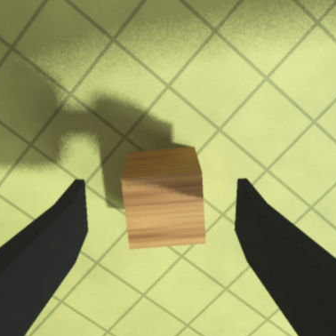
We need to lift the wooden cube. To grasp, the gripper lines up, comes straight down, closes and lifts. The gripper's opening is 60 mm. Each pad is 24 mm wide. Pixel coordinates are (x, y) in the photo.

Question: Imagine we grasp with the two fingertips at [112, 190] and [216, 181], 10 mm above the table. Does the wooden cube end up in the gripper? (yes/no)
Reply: yes
